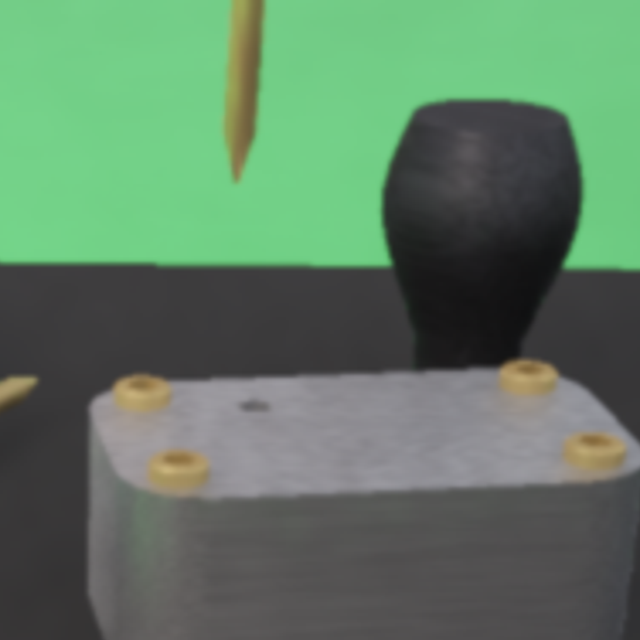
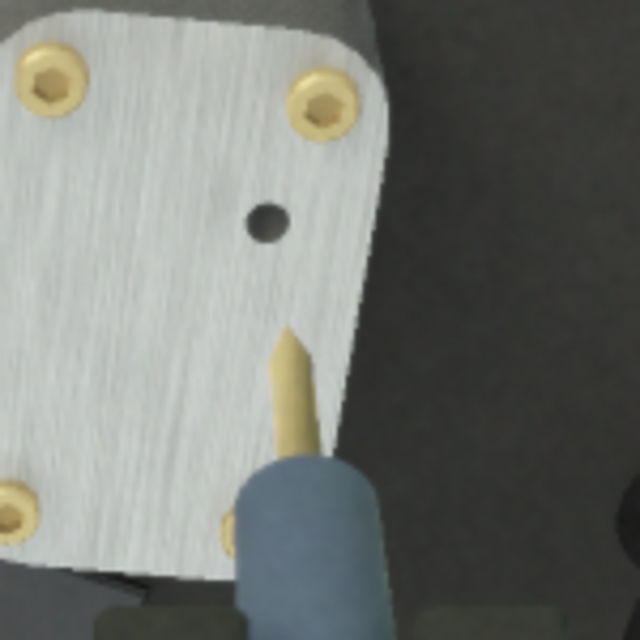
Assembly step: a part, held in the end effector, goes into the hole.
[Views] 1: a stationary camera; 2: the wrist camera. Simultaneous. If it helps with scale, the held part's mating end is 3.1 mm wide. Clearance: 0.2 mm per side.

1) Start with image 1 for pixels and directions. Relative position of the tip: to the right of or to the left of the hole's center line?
Left
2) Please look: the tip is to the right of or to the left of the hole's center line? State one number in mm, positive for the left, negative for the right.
2.7
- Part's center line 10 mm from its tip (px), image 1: [243, 71]
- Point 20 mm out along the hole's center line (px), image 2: [282, 352]
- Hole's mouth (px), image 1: [255, 406]
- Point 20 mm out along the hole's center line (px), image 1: [265, 199]
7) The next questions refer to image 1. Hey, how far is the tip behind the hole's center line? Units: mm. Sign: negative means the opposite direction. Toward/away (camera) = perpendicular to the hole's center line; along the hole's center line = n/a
-0.7
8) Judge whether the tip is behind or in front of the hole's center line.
In front
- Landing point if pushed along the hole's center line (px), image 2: [270, 190]
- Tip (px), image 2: [287, 328]
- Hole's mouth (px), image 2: [267, 223]
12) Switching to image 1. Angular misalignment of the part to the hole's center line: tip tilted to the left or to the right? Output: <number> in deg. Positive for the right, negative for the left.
-1
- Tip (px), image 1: [236, 183]
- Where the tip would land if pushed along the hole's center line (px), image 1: [226, 408]
